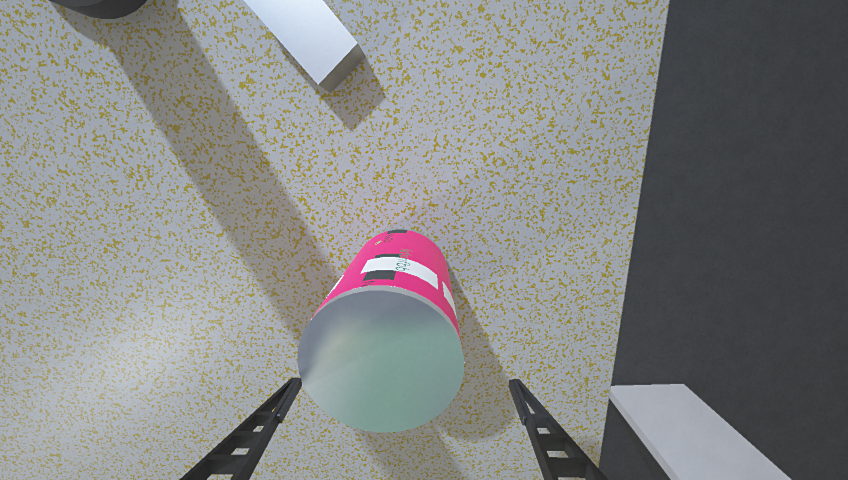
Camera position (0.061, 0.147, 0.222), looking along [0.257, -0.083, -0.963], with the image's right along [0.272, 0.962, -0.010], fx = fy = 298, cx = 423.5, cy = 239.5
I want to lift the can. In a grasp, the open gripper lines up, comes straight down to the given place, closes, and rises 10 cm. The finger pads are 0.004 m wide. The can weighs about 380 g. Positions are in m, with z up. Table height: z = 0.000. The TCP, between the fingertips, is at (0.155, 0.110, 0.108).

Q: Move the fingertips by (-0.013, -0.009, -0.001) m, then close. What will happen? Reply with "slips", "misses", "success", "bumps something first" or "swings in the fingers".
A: success
